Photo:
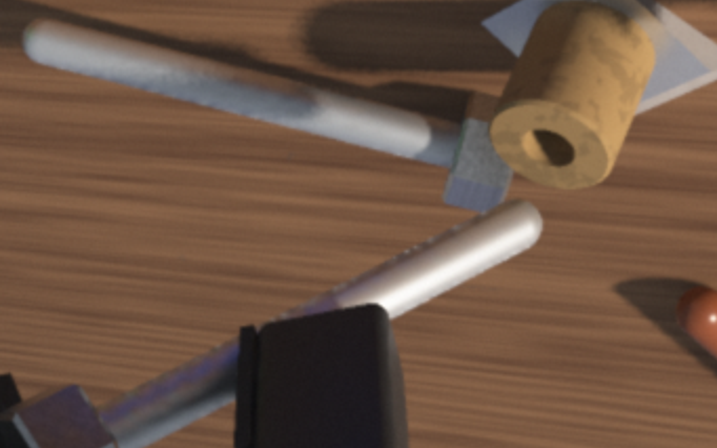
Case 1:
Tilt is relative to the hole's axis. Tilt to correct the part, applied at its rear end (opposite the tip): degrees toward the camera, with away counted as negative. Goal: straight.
-5°
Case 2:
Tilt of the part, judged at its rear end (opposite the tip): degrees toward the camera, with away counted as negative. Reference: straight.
5°
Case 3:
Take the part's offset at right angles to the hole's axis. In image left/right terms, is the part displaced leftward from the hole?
No
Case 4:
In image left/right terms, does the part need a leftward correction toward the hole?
Yes
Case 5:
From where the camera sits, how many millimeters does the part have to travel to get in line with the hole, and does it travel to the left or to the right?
1 mm, to the left
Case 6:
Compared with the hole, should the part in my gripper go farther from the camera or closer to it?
It should go closer to the camera.
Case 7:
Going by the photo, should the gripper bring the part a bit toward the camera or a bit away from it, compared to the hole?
A bit toward the camera, 4 mm.
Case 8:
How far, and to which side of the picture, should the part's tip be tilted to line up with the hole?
33° to the left
